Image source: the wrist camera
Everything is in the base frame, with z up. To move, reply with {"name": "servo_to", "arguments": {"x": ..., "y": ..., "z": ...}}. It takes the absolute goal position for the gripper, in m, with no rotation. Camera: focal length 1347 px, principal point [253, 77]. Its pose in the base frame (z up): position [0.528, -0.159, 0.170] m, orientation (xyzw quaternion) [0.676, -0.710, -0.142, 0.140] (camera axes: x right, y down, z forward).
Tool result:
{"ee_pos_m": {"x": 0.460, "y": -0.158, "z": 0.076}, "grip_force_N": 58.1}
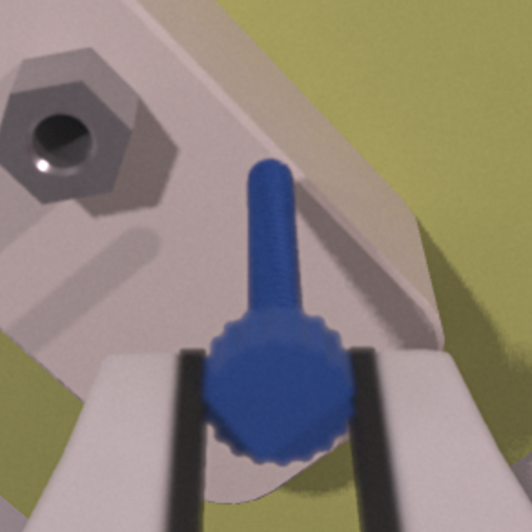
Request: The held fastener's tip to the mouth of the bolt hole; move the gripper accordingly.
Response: {"name": "servo_to", "arguments": {"x": 0.465, "y": -0.136, "z": 0.076}}
